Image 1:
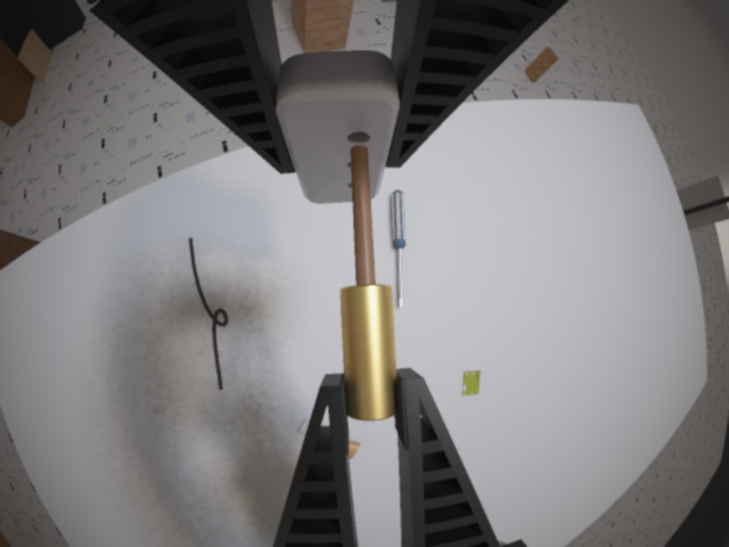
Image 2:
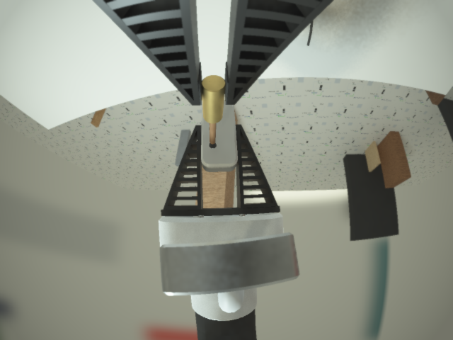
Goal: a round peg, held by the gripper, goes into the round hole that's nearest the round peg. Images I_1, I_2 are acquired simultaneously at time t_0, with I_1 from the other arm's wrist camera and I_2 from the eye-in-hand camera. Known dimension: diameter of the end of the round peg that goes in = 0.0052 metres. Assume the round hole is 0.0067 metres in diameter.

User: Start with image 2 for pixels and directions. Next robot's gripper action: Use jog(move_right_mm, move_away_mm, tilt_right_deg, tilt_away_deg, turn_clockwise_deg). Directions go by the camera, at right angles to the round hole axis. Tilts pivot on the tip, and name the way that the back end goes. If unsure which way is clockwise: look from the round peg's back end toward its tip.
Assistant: jog(0.1, -2.2, -1, 0, 0)
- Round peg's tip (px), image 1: [359, 149]
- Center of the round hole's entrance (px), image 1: [358, 138]
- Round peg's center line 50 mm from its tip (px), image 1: [367, 324]
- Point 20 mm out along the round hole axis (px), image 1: [362, 200]
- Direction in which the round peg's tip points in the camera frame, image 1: [-0.05, -0.99, 0.15]
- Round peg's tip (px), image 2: [212, 141]
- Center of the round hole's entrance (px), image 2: [212, 145]
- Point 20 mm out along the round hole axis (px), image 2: [212, 134]
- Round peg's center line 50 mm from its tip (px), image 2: [213, 107]
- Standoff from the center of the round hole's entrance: 2.7 mm
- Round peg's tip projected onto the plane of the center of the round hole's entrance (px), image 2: [212, 142]
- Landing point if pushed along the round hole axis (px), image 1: [358, 142]
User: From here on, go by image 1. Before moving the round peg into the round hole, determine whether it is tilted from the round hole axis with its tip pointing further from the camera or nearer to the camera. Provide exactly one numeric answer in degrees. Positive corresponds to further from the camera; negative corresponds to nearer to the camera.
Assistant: 0
